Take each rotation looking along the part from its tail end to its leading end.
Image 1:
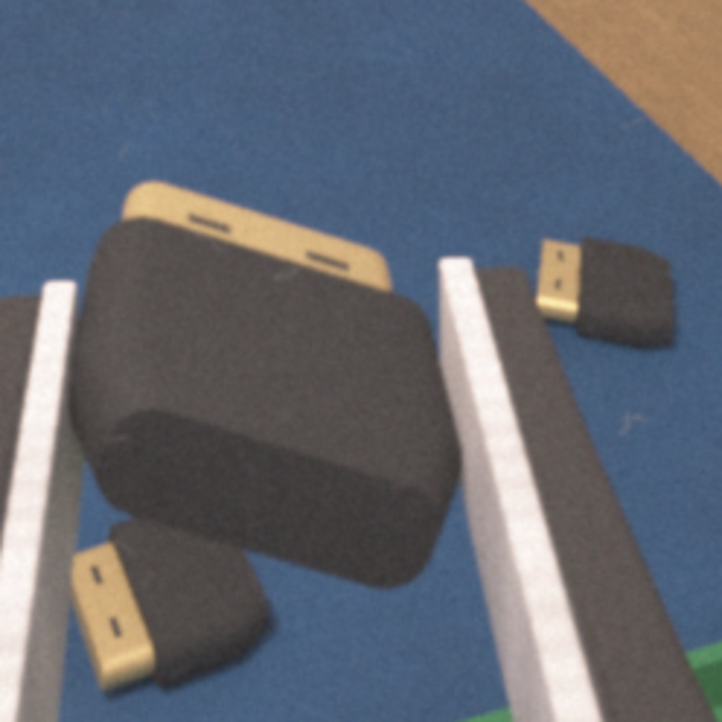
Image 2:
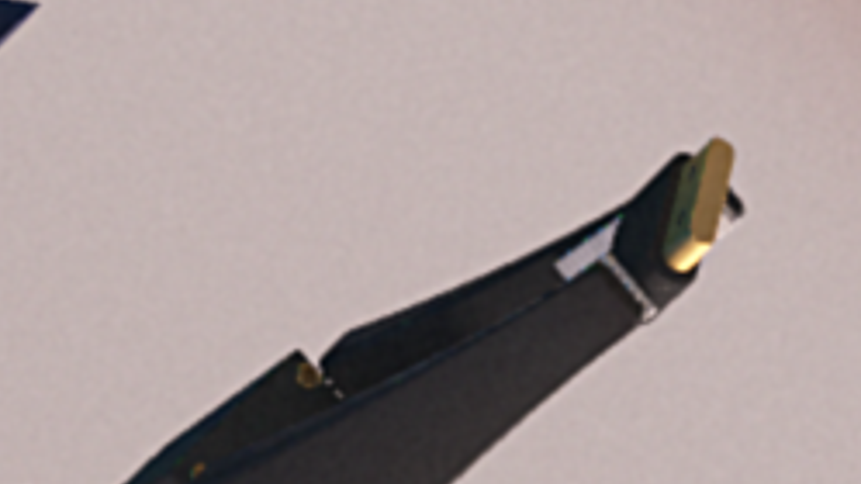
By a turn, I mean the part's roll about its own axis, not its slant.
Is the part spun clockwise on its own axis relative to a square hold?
yes
